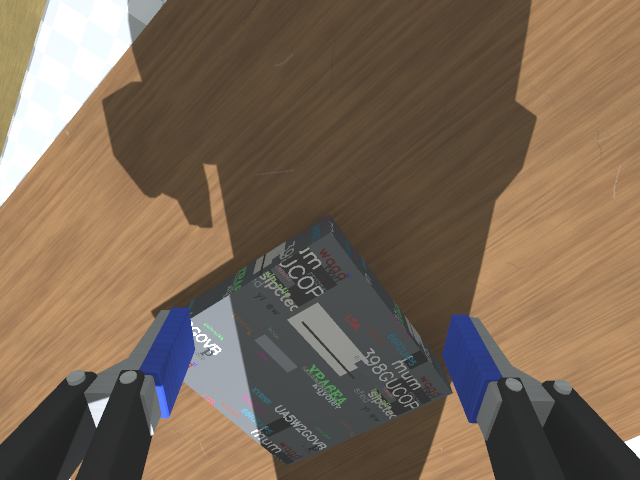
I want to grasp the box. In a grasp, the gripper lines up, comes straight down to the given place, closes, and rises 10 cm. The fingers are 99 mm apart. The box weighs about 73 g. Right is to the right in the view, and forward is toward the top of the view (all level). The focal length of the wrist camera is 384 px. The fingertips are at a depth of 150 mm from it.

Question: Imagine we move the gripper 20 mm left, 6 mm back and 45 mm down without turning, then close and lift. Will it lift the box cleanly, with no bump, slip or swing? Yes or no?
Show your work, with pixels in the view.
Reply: Open fingertips: [180, 278] and [378, 283]
Their height above the table: 10 mm
Way in: a finger hits the box at [380, 310].
Answer: No

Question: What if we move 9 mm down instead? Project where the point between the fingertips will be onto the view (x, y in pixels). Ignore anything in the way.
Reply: [320, 317]
